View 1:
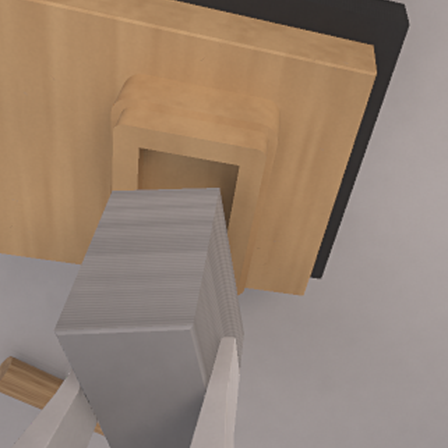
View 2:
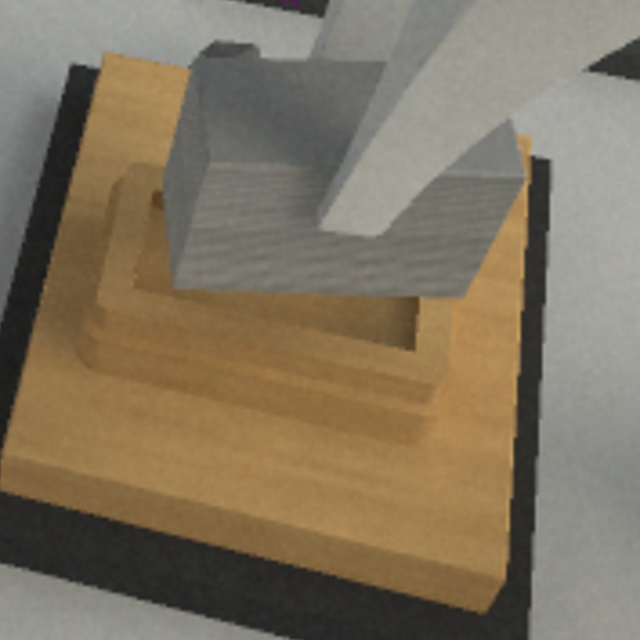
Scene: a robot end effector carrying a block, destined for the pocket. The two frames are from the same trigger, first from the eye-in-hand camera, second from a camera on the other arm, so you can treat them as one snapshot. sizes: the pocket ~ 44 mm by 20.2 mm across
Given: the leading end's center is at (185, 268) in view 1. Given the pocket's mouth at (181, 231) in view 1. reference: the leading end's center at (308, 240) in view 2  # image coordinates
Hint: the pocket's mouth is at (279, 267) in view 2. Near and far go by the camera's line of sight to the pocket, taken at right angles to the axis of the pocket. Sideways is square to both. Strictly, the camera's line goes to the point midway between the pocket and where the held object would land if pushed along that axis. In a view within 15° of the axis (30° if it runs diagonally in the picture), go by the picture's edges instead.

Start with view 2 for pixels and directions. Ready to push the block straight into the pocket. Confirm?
No. Tilt the block's rear end 2 degrees left, pivoting on its leading end. Twist it 14 degrees clockwise, as seen from its rear end. Shift the block 3.1 mm left and 2.8 mm farther from the camera. Then push it straight in.
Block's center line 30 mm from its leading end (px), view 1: (156, 399)
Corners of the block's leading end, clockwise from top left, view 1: (116, 191), (217, 188), (241, 330), (160, 333)
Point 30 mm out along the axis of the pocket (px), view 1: (151, 343)
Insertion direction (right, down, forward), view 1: [-0.03, -0.64, 0.77]
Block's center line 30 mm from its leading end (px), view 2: (352, 124)
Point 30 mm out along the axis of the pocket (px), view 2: (311, 154)
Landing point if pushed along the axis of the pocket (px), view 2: (294, 287)
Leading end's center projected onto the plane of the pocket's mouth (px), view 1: (196, 224)
